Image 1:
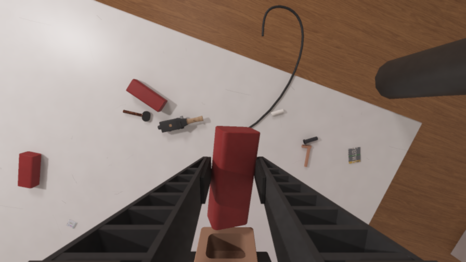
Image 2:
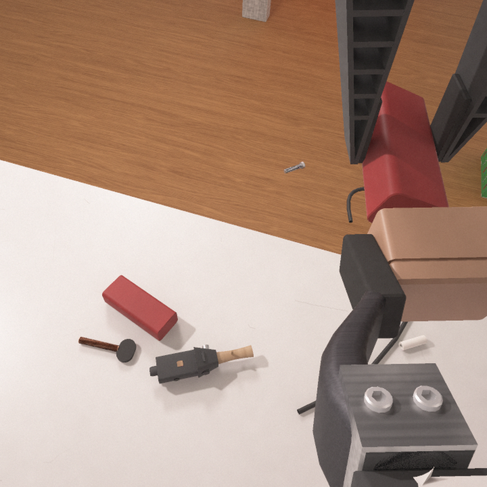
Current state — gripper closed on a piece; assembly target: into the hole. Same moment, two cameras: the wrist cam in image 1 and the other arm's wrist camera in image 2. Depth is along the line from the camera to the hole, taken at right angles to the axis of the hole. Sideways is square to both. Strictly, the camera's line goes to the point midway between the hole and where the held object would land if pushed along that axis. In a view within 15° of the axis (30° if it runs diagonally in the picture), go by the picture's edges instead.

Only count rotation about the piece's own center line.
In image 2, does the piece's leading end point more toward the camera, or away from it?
toward
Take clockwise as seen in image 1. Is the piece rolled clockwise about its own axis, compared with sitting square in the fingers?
no
